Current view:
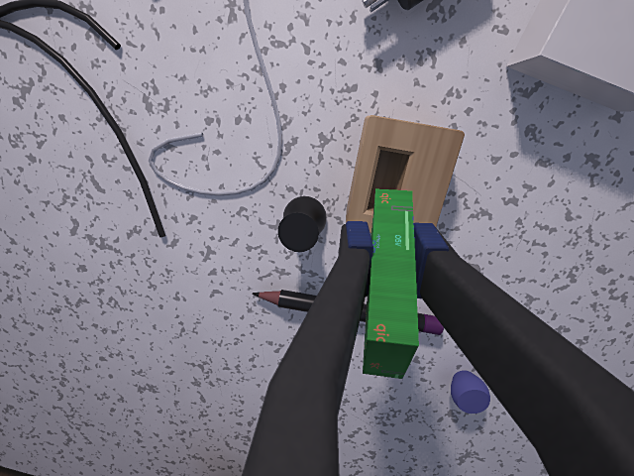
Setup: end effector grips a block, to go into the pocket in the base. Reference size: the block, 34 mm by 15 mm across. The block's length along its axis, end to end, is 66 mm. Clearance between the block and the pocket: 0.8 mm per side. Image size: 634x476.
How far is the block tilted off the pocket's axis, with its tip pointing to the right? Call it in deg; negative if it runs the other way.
4

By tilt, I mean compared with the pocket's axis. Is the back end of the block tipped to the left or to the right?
left

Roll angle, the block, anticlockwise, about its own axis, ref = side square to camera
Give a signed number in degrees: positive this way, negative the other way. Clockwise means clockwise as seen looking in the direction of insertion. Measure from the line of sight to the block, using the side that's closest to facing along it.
-5

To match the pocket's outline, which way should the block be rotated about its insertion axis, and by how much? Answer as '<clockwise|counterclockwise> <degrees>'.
clockwise 9

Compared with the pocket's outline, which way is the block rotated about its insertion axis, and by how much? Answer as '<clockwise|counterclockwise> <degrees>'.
counterclockwise 9

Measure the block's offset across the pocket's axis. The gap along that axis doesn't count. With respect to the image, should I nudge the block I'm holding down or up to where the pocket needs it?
up

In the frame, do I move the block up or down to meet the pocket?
up

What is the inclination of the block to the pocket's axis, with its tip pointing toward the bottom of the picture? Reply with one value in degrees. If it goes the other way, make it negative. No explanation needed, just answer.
-31

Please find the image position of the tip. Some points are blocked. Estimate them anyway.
(389,216)

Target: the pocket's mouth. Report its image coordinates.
(388,184)

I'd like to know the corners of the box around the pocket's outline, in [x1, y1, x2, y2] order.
[366, 150, 410, 216]

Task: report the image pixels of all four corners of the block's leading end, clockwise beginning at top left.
(375,188), (412,190), (401,241), (370,238)

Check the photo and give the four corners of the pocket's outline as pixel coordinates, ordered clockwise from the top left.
(380,150), (410,155), (394,216), (366,211)

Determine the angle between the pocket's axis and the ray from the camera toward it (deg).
13

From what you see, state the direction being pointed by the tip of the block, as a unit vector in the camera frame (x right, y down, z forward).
[0.15, -0.78, 0.61]

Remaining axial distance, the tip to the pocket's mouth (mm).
Can't tell exactly from nearly end-on: roughly 26 to 46 mm. A side view would help.

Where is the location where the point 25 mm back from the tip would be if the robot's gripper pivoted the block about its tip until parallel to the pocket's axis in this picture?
(397,235)
